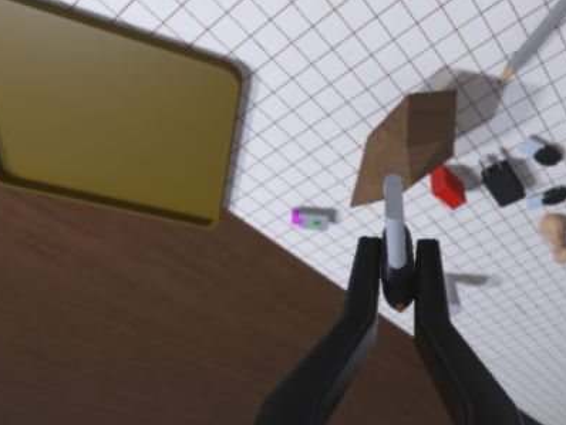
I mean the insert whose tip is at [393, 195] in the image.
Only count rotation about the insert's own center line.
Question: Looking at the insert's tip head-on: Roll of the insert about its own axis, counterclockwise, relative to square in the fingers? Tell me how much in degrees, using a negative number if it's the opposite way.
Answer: 4.2
